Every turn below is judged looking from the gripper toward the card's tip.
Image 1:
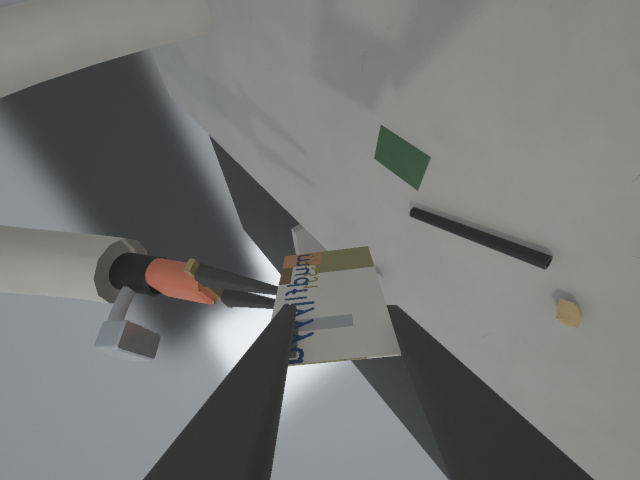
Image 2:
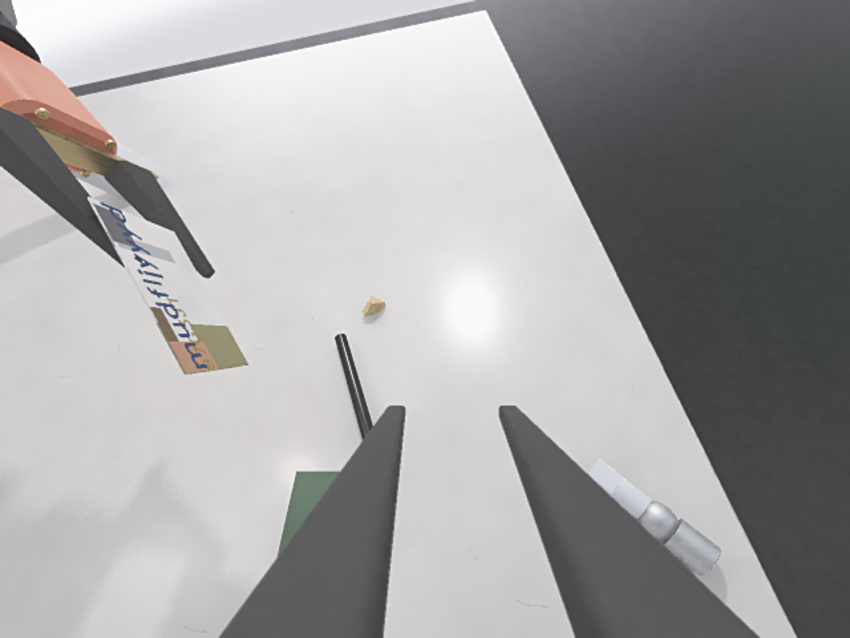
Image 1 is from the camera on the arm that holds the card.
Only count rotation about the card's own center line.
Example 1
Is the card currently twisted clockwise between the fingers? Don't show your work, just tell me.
No
